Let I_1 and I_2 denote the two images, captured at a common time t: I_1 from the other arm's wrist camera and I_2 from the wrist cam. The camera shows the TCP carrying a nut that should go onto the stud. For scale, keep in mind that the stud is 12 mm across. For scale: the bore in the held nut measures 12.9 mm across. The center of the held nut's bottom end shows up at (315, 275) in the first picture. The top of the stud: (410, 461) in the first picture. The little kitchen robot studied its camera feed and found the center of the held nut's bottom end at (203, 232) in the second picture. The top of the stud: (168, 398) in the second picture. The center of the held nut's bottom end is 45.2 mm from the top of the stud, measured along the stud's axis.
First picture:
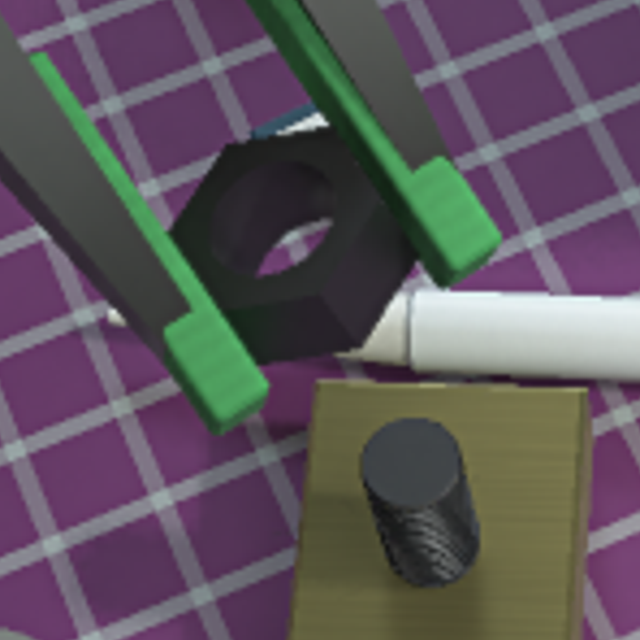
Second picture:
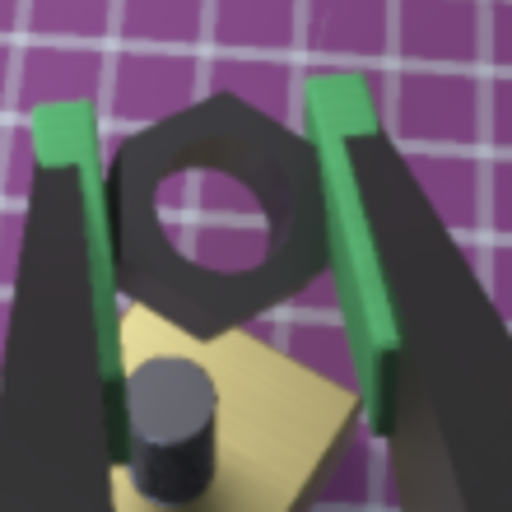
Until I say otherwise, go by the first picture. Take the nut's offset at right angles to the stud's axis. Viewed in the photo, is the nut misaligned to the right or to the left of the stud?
Left
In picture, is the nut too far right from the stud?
No
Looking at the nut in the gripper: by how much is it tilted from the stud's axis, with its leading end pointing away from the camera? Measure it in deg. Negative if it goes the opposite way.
-8.9
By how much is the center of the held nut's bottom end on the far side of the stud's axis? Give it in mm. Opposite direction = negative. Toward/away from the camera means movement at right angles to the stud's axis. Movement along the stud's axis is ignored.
0.0
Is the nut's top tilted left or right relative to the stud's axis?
Left
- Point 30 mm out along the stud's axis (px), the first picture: (376, 337)
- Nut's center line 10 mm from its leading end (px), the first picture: (272, 218)
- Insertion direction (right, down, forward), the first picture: [0.00, 0.40, 0.92]
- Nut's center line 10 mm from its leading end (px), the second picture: (225, 204)
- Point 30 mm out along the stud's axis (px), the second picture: (165, 291)
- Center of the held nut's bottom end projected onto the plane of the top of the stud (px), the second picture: (201, 404)
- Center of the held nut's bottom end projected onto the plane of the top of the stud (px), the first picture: (376, 471)
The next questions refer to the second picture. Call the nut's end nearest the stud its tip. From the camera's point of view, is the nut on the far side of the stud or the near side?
The near side
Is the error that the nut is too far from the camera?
No
